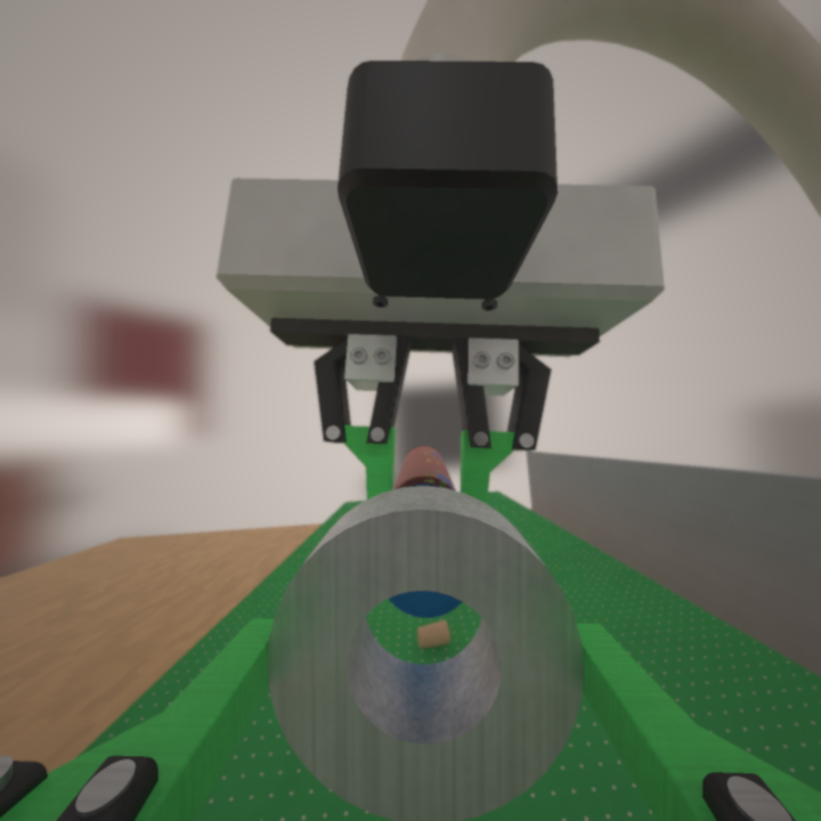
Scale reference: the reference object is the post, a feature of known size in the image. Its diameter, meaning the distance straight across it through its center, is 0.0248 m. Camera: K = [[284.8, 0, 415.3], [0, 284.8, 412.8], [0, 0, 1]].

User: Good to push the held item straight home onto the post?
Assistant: Not yet. Move the held item 0.008 m toward the camera. Then slide it straight on.

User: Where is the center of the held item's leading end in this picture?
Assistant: (423, 606)

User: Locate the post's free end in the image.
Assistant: (425, 570)

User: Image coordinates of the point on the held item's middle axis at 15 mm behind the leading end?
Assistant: (423, 657)

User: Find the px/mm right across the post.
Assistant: 3.8

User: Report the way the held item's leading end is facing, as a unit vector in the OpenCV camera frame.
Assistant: [0.02, -0.01, 1.00]

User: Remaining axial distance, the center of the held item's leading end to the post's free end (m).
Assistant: 0.002 m

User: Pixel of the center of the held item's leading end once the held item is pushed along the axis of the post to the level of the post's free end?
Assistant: (423, 600)

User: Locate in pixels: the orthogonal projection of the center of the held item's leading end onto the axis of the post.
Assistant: (425, 575)

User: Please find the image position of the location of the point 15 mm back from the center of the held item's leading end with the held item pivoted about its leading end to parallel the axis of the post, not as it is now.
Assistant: (423, 657)
